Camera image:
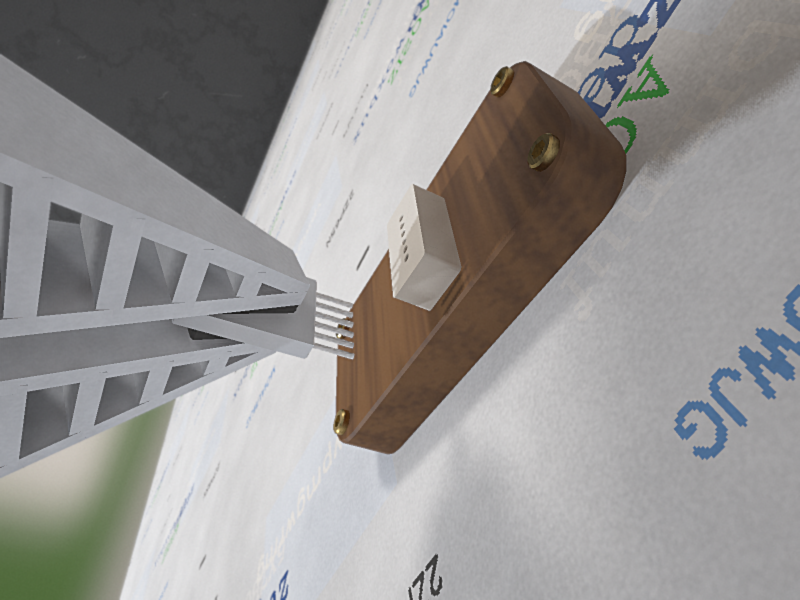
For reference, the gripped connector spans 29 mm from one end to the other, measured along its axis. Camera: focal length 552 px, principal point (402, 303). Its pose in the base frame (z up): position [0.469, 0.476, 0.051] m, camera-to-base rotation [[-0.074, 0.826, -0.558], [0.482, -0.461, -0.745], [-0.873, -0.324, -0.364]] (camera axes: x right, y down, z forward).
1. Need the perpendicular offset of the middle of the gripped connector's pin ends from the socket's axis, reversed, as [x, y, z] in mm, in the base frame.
[-15.8, 10.1, 0.0]
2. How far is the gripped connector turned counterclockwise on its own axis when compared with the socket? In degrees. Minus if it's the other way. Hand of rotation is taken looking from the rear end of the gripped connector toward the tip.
0
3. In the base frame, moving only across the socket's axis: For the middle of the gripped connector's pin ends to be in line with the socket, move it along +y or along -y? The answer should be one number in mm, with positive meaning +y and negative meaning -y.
10
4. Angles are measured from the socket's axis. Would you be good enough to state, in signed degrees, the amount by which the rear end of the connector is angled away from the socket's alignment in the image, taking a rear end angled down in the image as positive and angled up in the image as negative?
+2°
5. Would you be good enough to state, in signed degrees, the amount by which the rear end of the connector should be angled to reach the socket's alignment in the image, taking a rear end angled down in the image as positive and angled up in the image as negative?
-2°
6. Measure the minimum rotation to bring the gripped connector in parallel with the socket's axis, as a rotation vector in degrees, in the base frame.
[-1, -1, 0]
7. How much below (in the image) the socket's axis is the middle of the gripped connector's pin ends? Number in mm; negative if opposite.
19
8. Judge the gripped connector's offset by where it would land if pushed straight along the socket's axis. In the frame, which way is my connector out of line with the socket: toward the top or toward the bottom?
bottom
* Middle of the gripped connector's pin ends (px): (352, 329)
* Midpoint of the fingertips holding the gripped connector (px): (284, 303)
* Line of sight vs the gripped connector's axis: 73°
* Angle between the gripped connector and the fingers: 24°
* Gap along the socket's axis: 3 mm
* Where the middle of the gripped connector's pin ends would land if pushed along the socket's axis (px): (369, 335)
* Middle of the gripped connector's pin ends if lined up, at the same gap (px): (387, 230)
